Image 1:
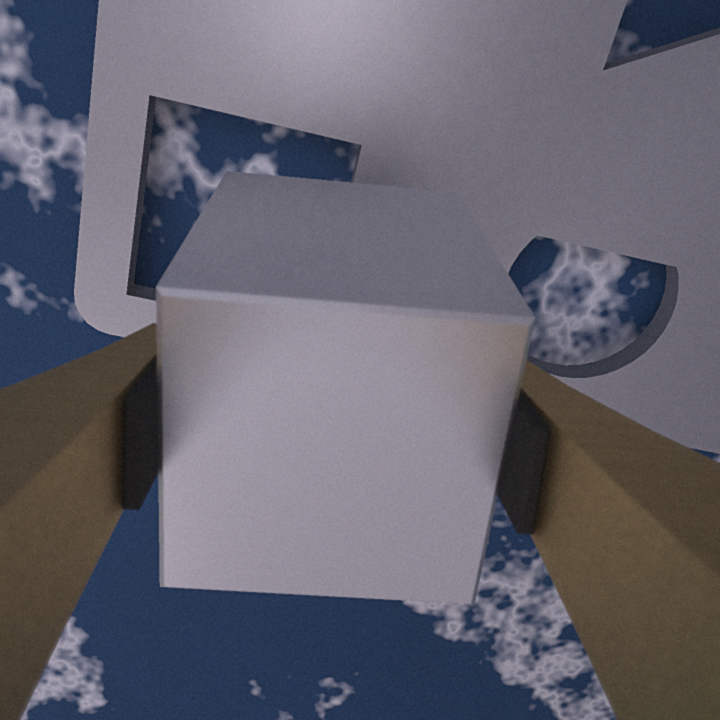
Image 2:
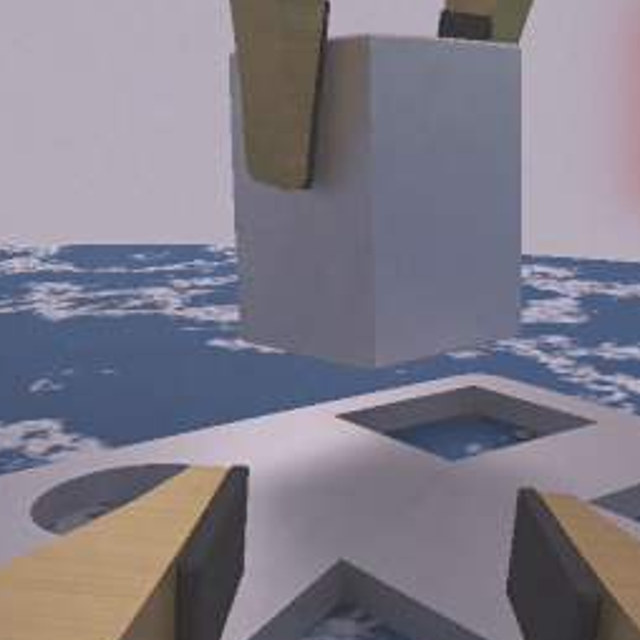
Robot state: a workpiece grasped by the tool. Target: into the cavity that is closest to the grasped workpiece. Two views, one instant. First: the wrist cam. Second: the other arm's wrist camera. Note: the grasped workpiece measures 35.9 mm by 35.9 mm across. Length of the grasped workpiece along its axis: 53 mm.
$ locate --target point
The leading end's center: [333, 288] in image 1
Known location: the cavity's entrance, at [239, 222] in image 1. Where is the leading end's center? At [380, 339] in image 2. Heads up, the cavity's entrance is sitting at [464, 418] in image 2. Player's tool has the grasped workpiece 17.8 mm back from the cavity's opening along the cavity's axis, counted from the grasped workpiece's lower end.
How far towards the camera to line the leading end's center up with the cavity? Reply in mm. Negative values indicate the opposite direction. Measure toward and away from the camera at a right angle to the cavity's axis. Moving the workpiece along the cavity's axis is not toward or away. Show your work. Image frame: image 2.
Image 2: leading end at [380, 339], cavity at [464, 418]
Image 1: leading end at [333, 288], cavity at [239, 222]
Let g be the gap along the axis, d the offset away from image 2's camera, and s the offset to the right in image 2
s ≈ -15.6 mm
In image 2 it looks 14.3 mm out along the axis: 0.96 g + 0.28 d + 0.01 s = 14.3
In image 1 it looks 3.8 mm out along the axis: 0.29 g + 0.86 d - 0.42 s = 3.8
Solving: g = 17.7 mm, d = -9.2 mm
=> -9.2
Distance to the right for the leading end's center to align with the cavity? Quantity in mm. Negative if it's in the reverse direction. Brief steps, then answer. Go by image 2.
Leading end at [380, 339], cavity at [464, 418]
Gap along the axis ≈ 17.8 mm
Pushed straight in, it lands at [382, 433]
Its miss has a component of 82.6 px to the left
Scale that way ≈ 5.29 px/mm
Offset = 82.6 / 5.29 = 15.6 mm
=> +15.6
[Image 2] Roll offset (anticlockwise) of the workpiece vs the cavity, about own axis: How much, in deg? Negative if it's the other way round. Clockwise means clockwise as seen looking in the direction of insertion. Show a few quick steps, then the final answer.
Across its leading end, its midline runs from [305, 355] to [445, 325]
Matched to the cavity, that would run from [298, 353] to [453, 326]
So it's rolled about 8° anticlockwise
=> +8
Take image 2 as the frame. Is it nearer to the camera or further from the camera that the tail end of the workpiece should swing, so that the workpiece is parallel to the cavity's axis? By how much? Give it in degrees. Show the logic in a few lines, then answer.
If it were straight, the workpiece would be seen about 78° from end-on
It's seen about 78° from end-on
Its tail end leans 78 - 78 = 0°
=> 0°
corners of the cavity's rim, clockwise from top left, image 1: [149, 95], [361, 145], [318, 333], [126, 294]
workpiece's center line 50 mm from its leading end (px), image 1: [332, 452]
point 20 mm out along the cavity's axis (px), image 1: [225, 256]
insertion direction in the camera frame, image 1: [-0.03, -0.42, 0.91]
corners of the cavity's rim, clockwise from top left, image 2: [331, 415], [473, 385], [600, 422], [452, 461]
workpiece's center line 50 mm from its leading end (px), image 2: [374, 59]
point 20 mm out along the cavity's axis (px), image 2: [464, 316]
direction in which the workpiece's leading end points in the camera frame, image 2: [0.01, 0.94, 0.35]
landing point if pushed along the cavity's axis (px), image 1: [333, 255]
